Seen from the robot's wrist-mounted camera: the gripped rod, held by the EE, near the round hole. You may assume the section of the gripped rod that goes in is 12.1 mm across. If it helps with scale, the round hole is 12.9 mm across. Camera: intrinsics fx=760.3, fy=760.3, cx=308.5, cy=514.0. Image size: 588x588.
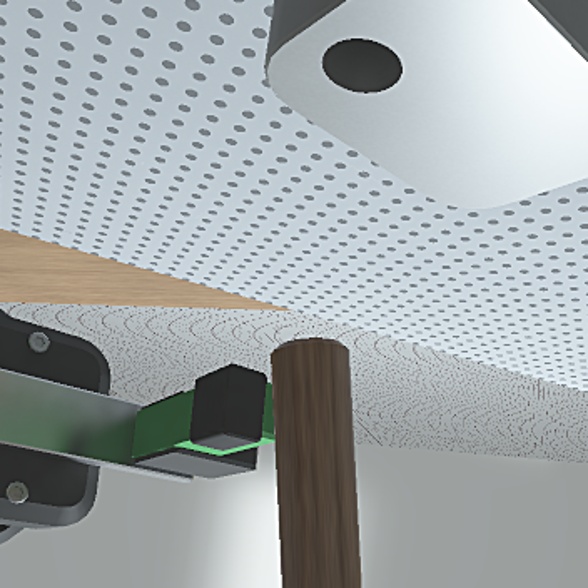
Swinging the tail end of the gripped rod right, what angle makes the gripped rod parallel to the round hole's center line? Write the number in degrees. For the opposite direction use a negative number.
-11
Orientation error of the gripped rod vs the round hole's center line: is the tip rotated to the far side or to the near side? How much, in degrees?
1° to the near side
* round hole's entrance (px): [362, 67]
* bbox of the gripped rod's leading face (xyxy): [277, 337, 342, 355]
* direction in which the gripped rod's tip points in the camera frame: [-0.05, -1.00, 0.05]
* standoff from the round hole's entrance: 4.61 cm
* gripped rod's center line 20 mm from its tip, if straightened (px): [291, 475]
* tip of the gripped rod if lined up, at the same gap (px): [322, 350]
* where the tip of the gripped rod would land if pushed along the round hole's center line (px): [349, 62]
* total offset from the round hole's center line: 0.22 cm
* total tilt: 11°
